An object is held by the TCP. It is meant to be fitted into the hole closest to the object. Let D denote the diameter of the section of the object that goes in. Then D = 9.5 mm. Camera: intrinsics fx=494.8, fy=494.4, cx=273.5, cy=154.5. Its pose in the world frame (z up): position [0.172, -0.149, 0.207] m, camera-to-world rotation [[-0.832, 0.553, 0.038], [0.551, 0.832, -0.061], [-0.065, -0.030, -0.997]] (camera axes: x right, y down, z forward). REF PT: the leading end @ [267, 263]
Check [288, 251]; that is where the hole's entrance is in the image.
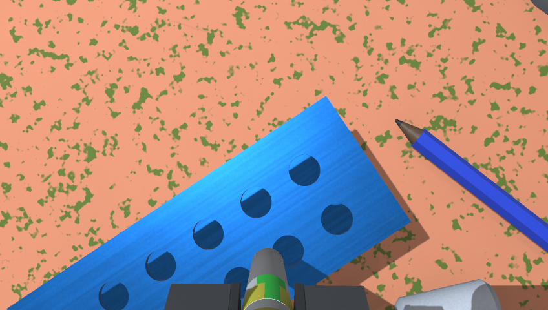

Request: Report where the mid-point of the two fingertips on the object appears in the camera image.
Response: [267, 305]
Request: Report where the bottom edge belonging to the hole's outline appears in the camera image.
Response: [288, 267]
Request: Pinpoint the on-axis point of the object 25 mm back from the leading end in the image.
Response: [267, 279]
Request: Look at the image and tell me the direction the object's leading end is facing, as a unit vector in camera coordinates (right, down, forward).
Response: [-0.01, 0.06, 1.00]
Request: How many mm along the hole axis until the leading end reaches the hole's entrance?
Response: Can't tell exactly from nearly end-on: about 2 to 20 mm. A look from the side would settle it.
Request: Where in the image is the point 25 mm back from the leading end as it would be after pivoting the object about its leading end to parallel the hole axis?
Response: [259, 282]
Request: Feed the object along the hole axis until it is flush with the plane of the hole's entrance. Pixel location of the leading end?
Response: [271, 253]
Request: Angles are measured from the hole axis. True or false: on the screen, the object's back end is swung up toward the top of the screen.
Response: True
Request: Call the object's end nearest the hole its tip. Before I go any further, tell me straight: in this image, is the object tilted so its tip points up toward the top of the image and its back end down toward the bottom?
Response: No
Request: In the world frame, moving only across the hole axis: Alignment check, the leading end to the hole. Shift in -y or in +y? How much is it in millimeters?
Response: 2.3 mm +y
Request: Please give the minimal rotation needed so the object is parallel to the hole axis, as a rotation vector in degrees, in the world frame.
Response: [1, 5, 0]
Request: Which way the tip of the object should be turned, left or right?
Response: It should be turned to the right.
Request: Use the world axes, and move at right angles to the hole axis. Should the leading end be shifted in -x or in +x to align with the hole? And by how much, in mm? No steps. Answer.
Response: 5.0 mm -x
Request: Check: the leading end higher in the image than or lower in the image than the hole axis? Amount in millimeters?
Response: 0.9 mm lower
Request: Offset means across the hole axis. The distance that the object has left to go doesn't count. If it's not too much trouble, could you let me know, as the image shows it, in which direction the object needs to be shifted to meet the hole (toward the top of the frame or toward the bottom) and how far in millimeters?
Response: Toward the top of the frame, 0.9 mm
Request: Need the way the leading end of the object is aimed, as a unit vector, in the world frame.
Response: [0.08, -0.02, -1.00]
